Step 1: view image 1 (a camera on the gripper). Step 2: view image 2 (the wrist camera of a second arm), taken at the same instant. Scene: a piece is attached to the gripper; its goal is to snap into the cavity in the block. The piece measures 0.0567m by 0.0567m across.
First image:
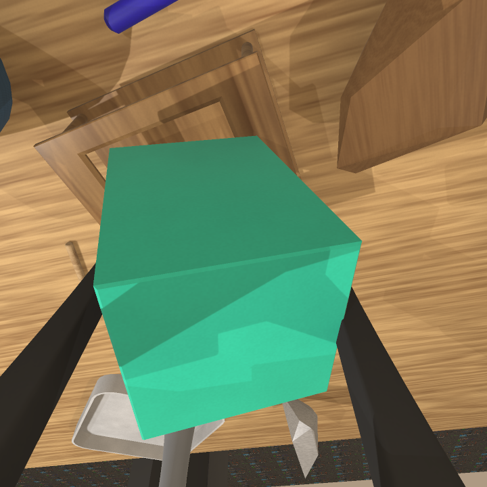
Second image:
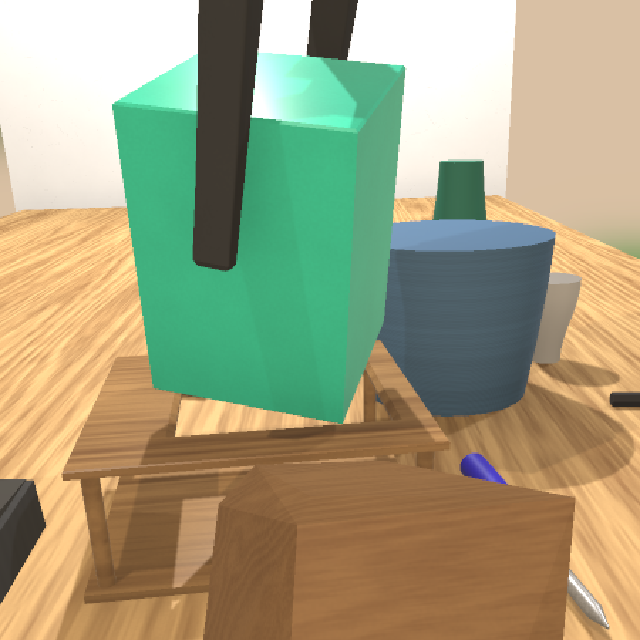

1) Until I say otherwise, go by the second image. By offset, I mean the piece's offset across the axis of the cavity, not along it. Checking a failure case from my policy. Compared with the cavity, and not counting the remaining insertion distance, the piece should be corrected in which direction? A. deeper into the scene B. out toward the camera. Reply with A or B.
A
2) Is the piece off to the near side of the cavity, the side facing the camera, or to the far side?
near
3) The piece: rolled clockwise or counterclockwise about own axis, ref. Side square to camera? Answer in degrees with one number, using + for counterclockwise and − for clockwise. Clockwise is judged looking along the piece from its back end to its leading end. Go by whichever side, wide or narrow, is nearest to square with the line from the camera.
-19
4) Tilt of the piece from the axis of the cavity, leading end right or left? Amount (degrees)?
left, 2°
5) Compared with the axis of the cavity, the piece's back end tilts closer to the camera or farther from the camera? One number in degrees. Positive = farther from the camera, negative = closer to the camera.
-17
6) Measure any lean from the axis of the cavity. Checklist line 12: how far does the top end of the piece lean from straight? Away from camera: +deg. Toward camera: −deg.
-17°
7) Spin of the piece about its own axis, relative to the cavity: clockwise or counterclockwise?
clockwise
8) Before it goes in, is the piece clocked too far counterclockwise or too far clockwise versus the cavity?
clockwise
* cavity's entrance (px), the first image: (183, 192)
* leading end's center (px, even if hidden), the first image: (192, 206)
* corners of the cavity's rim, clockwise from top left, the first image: (83, 156), (219, 102), (270, 223), (158, 255)
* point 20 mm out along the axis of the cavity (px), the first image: (177, 218)
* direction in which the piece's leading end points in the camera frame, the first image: [-0.27, -0.54, 0.80]
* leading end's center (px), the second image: (276, 353)
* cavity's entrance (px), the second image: (278, 388)
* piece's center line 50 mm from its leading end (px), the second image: (273, 200)
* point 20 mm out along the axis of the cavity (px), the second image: (274, 329)
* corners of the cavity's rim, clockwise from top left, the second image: (185, 365), (359, 354), (394, 417), (172, 434)
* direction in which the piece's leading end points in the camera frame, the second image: [-0.03, 0.78, 0.62]
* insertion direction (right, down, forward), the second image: [0.03, 0.93, 0.37]
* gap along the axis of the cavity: 13.7 mm
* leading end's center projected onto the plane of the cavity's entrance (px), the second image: (278, 395)
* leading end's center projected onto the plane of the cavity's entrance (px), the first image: (195, 188)
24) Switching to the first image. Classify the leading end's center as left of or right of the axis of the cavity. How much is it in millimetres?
right, 4.9 mm
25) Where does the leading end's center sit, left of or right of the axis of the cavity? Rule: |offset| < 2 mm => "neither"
right
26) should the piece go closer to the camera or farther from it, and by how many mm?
farther from the camera, 3.4 mm
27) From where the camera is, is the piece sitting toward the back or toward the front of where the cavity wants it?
front
